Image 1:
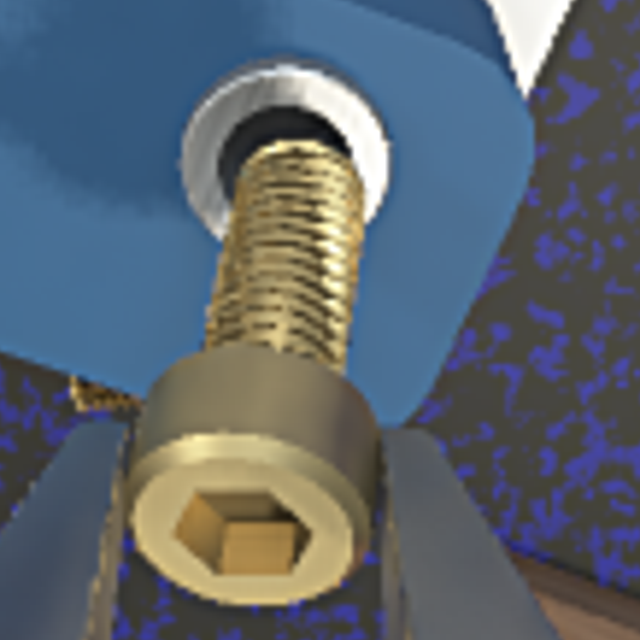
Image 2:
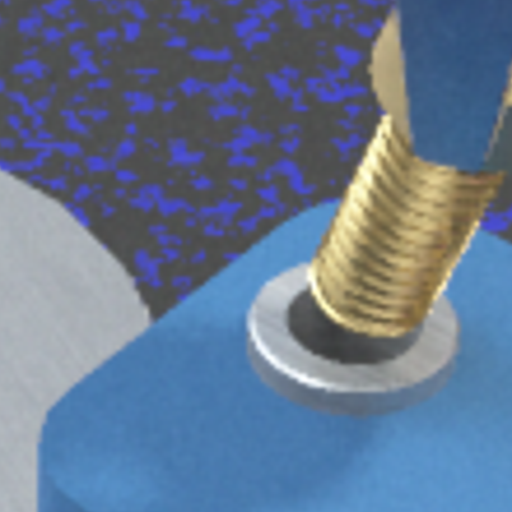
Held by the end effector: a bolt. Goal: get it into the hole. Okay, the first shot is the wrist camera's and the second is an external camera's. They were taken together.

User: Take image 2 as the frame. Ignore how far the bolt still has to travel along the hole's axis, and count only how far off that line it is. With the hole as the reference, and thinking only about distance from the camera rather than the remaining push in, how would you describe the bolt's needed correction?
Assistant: Closer to the camera

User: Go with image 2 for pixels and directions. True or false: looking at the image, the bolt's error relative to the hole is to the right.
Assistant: True

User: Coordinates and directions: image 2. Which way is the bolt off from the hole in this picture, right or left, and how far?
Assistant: Right, 0.9 mm

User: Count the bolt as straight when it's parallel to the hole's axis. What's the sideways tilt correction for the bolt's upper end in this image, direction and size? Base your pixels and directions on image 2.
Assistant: Left, 14°

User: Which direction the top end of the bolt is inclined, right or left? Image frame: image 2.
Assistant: It is inclined to the right.

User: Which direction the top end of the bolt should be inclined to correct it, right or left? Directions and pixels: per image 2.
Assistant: It should be inclined to the left.

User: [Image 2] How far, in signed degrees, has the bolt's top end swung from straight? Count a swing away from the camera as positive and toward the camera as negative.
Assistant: -10°

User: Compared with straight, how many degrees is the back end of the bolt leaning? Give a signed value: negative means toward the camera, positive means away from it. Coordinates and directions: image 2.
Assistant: -10°

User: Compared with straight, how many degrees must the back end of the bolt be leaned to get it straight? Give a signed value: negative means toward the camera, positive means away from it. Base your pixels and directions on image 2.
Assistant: +10°
